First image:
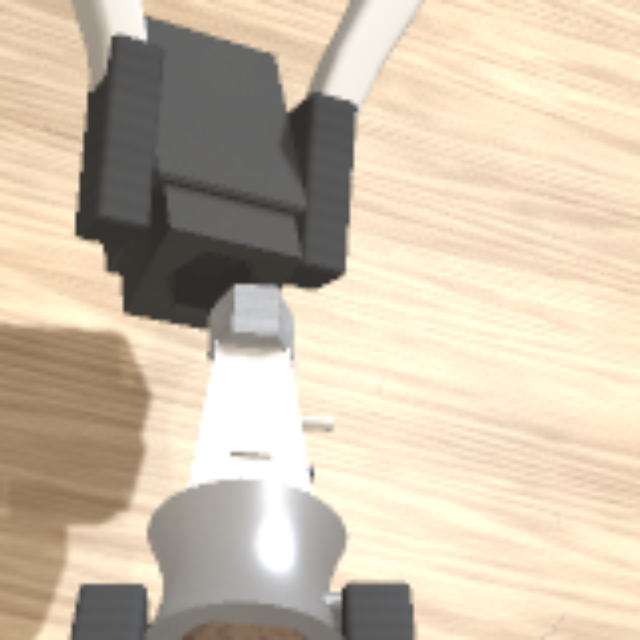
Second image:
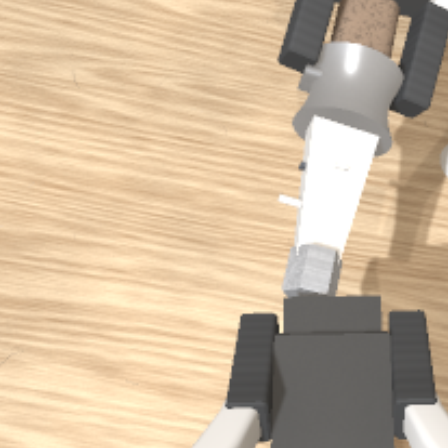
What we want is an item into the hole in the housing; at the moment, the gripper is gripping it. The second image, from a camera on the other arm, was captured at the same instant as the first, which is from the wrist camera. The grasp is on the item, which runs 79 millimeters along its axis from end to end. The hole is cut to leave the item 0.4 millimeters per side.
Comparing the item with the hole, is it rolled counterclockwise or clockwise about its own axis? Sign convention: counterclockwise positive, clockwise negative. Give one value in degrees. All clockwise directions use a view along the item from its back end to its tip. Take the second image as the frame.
18

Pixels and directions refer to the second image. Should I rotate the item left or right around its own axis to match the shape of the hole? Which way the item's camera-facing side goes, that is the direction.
Left
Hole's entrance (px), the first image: (212,286)
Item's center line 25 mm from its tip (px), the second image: (329,196)
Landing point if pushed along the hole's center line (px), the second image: (307,313)
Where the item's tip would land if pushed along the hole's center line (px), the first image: (249,292)
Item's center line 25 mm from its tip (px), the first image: (249,439)

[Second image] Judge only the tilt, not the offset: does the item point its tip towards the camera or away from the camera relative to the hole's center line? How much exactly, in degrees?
5° away

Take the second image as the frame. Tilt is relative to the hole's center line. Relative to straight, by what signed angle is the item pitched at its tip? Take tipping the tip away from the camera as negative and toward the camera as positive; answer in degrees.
-5°
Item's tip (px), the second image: (307,297)

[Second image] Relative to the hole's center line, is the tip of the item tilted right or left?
Left

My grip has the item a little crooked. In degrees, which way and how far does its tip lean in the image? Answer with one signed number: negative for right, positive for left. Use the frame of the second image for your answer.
11°
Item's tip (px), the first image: (252,312)
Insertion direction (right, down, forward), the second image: [0.02, 0.90, -0.44]
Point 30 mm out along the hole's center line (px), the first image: (238,459)
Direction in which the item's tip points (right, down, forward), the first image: [-0.01, -0.74, 0.67]
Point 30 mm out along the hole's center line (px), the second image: (333,194)
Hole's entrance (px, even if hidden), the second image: (333,313)

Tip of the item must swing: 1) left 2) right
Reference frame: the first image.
1

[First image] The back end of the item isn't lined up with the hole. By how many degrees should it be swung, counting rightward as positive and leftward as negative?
+7°
